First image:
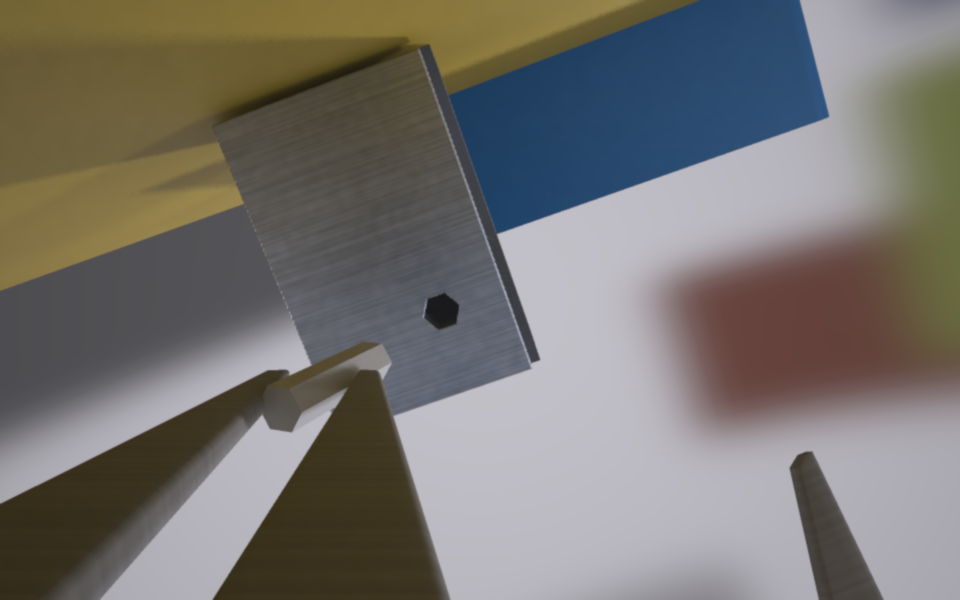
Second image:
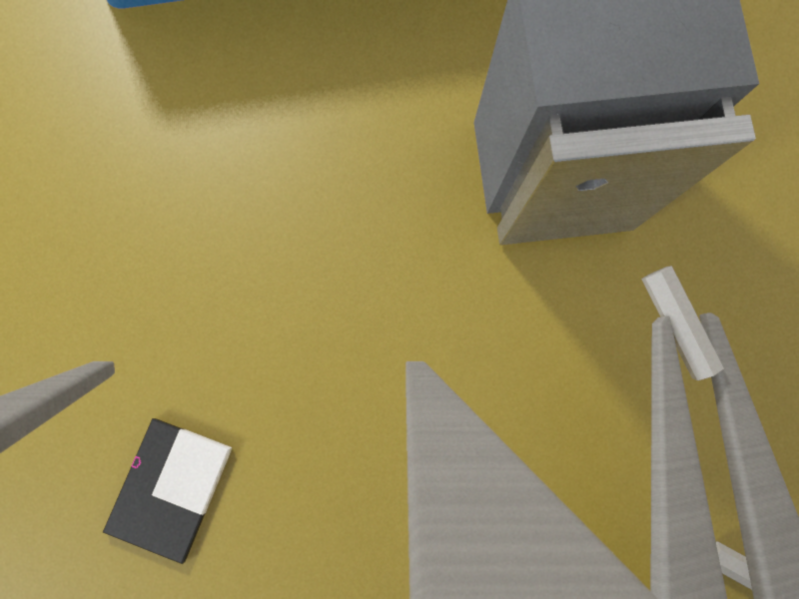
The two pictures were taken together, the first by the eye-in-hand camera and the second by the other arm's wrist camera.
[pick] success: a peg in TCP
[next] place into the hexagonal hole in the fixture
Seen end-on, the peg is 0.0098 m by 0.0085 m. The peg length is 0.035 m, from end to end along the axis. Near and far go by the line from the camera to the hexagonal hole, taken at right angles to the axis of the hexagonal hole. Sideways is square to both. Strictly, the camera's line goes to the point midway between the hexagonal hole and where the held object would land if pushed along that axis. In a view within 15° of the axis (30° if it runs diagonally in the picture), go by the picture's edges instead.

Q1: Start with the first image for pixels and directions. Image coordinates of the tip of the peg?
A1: [373, 360]
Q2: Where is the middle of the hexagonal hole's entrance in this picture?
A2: [441, 311]
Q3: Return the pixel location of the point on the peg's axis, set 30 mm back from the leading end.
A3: [295, 400]
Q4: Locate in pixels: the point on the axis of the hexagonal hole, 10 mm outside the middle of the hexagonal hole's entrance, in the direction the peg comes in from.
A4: [439, 319]
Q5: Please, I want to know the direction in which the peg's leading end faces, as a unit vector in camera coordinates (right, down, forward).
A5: [0.35, -0.18, 0.92]
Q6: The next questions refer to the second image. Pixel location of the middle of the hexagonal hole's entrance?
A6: [591, 184]
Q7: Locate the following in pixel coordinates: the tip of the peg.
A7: [656, 272]
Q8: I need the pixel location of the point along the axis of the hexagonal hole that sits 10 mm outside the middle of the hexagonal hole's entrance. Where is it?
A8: [596, 214]
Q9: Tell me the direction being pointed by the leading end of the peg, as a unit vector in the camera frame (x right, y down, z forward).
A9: [-0.44, -0.90, 0.04]
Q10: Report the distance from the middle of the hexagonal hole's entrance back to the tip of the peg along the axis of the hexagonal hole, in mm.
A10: 31 mm
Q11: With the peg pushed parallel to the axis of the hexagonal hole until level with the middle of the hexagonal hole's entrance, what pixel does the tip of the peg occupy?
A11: [638, 179]
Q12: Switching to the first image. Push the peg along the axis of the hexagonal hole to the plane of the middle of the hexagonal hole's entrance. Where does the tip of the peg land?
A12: [390, 330]
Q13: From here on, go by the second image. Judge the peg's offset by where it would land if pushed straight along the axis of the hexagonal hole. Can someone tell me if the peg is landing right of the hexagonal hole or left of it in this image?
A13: It's landing right of it.
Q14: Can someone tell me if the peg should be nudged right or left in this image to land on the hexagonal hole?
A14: It should be nudged left.
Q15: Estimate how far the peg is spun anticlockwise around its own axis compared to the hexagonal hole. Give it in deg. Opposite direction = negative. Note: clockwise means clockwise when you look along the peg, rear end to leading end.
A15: -19.6
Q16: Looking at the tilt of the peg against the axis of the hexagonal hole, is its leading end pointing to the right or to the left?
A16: left
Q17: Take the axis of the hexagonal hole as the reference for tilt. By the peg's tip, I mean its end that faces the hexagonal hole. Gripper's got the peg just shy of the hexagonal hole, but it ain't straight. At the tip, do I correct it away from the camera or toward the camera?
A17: Away
